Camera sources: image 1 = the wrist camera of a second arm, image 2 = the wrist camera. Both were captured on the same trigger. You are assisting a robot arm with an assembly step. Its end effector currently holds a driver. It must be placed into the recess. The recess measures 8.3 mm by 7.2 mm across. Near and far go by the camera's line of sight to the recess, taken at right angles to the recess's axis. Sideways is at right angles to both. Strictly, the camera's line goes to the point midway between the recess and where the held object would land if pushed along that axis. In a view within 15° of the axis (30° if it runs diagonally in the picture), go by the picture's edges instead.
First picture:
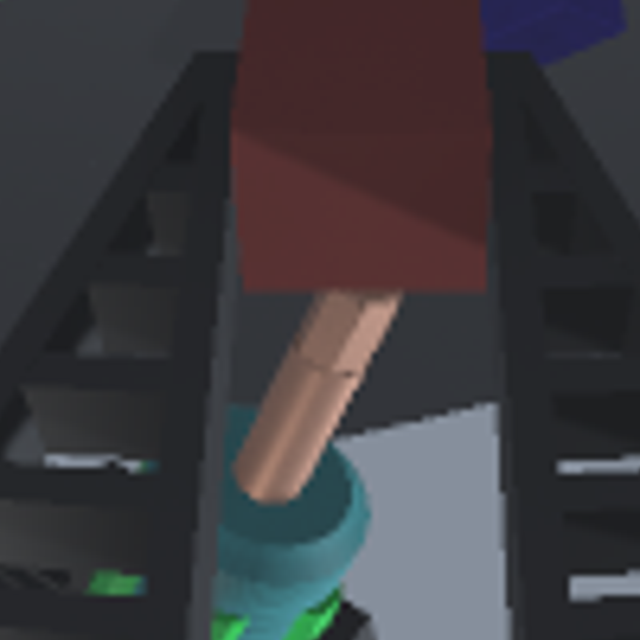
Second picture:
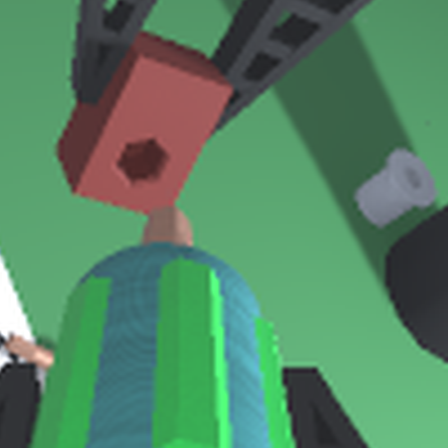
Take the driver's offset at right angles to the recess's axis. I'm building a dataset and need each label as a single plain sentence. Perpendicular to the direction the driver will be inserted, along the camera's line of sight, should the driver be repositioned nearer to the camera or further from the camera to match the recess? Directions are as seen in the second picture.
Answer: It should be repositioned nearer to the camera.
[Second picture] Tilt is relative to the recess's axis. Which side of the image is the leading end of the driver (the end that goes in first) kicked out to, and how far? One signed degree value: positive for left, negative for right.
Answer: -11°
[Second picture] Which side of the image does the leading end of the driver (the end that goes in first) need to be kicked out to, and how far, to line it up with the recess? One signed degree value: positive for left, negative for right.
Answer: 11°
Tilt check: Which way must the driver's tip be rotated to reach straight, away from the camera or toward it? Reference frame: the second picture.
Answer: The tip must be rotated 17° toward the camera.
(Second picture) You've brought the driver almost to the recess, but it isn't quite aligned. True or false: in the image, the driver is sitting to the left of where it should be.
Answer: True
